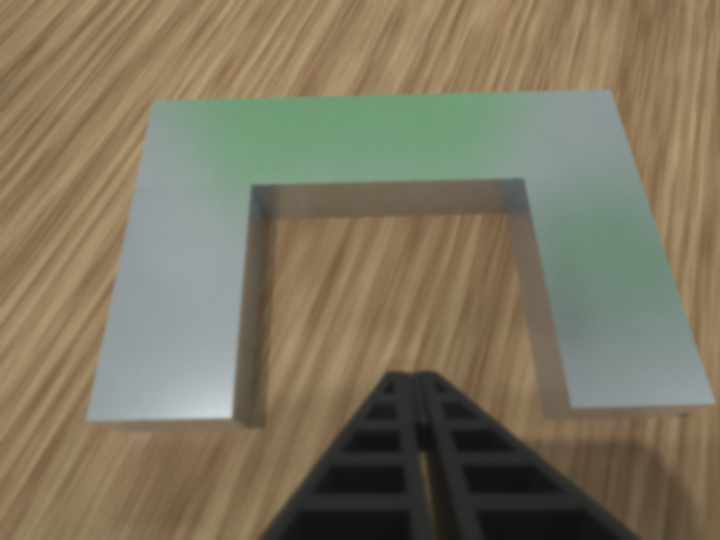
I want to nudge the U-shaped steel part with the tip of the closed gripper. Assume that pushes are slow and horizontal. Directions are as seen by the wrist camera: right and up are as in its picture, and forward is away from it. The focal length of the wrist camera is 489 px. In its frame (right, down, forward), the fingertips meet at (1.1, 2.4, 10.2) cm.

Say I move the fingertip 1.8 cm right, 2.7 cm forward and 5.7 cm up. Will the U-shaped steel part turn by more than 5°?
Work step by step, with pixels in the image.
The push goes from (410, 386) to (466, 143).
In the image, it goes mostly up.
The center of mass is at (387, 218). Projected to the push's height, it's at (387, 212).
The push's line passes right of the center of mass.
Pushing up, right of the center of mass, turns it counterclockwise.
Answer: Yes

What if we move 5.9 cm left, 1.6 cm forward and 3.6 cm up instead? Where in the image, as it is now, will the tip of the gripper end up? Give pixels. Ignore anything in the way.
(158, 222)

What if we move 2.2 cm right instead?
(518, 386)

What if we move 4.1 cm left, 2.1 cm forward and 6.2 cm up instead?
(239, 118)
